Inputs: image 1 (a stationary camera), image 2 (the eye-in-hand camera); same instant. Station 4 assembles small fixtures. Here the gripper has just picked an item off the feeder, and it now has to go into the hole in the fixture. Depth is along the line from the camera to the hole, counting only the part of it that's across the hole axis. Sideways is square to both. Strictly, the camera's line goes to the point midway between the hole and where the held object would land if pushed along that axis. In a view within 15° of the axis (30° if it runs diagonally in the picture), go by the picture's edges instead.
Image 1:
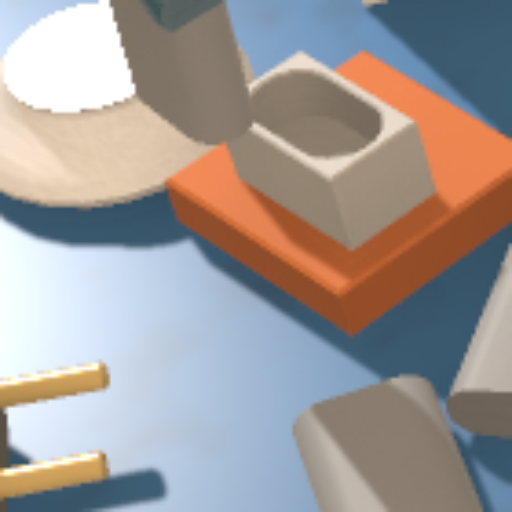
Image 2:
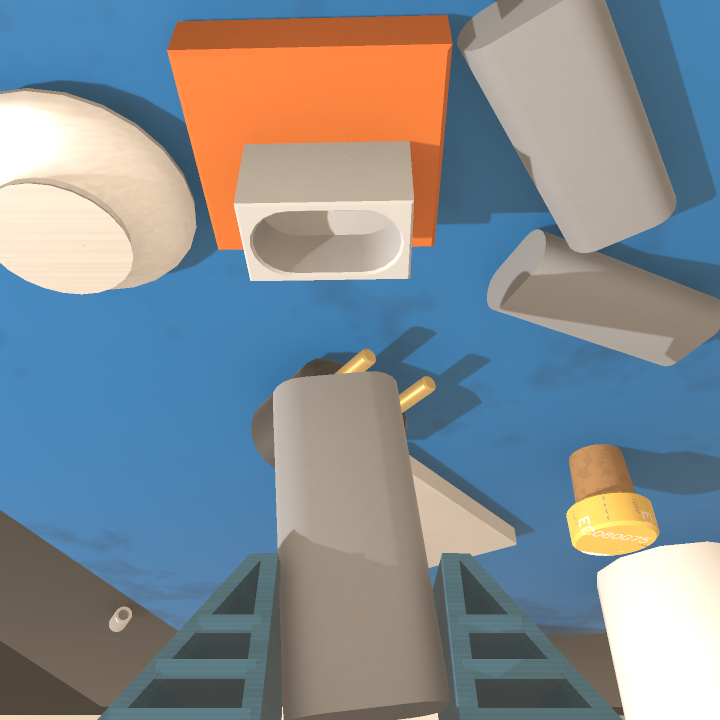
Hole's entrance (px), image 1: (314,113)
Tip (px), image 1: (194,101)
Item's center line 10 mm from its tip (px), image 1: (182,56)
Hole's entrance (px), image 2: (327,245)
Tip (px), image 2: (335,392)
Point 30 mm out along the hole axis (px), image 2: (320,393)
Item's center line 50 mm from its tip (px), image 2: (368,711)
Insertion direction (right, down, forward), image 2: [0.00, -0.79, 0.61]
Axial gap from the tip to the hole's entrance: 17 mm
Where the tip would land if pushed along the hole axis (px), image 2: (337,319)
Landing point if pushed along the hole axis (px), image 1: (221,179)
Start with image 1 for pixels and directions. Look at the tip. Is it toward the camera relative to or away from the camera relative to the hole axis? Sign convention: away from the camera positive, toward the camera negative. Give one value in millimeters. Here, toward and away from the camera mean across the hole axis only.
-9
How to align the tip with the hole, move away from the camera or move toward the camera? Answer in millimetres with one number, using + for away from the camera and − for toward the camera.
9
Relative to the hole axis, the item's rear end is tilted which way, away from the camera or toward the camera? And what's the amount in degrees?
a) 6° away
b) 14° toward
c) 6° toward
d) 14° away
c
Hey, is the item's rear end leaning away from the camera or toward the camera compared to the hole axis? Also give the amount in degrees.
Toward, 6°
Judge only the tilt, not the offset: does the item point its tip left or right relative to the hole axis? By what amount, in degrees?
Left, 2°
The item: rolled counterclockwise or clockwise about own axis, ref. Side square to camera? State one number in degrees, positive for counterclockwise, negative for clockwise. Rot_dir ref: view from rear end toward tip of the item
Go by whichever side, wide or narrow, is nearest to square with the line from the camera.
27
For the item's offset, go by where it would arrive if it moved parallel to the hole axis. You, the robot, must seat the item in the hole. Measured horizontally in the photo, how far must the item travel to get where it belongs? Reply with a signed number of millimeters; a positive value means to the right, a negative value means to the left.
+16 mm
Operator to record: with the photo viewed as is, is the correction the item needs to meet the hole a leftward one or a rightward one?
Rightward
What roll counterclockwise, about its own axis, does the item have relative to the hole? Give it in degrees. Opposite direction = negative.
-1
